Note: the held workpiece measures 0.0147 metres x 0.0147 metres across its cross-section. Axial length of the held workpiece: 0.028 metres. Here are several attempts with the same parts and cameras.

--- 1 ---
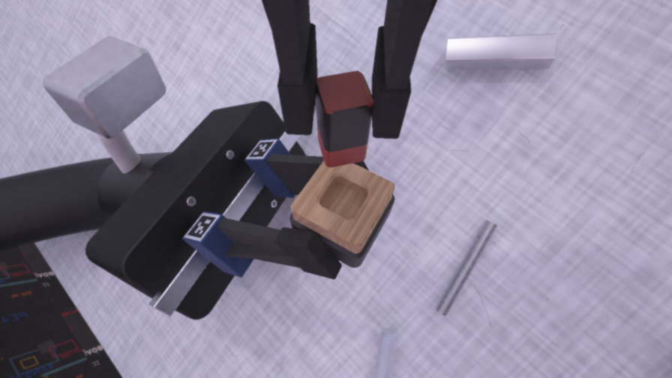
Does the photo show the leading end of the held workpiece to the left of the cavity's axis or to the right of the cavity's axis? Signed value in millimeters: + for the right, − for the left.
-1.9

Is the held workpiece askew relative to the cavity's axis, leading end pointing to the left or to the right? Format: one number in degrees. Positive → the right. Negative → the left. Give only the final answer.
0

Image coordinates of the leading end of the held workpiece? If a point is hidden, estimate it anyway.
(341, 148)

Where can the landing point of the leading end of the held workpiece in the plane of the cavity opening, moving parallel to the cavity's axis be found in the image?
(340, 178)

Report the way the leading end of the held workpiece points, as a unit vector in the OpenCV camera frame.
[-0.01, 0.50, 0.87]

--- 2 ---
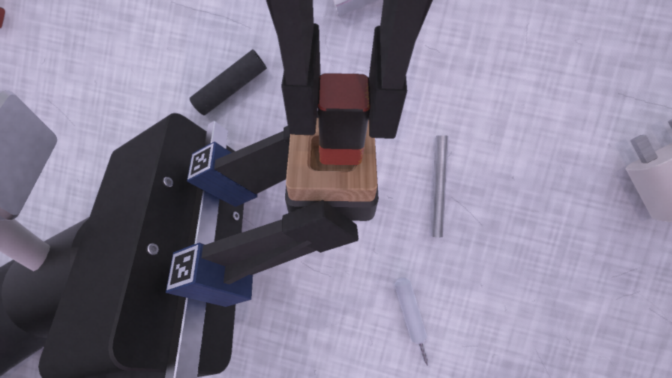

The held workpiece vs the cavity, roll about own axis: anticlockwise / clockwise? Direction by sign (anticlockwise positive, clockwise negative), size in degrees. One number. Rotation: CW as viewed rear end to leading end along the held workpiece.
0

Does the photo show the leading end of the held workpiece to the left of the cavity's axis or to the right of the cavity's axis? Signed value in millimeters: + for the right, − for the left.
+3.0

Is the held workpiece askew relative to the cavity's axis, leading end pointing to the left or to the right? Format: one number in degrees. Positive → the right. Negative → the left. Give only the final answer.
-1

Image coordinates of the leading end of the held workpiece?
(340, 148)

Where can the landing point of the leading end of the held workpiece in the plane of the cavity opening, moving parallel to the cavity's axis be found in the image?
(340, 151)

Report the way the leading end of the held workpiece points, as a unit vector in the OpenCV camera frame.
[-0.02, 0.49, 0.87]
